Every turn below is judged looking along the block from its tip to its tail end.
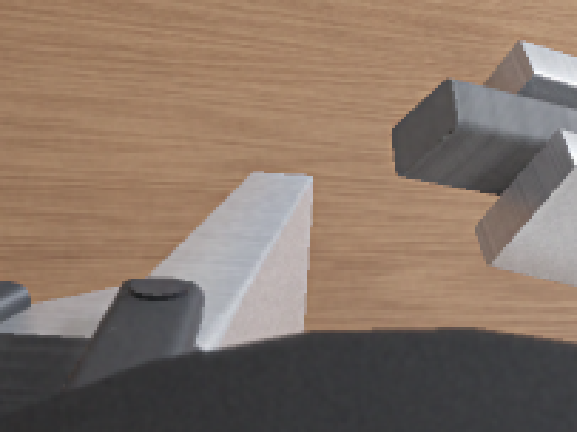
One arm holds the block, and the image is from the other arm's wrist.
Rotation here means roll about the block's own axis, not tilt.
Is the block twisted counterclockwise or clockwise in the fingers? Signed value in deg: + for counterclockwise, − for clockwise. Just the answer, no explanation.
-15
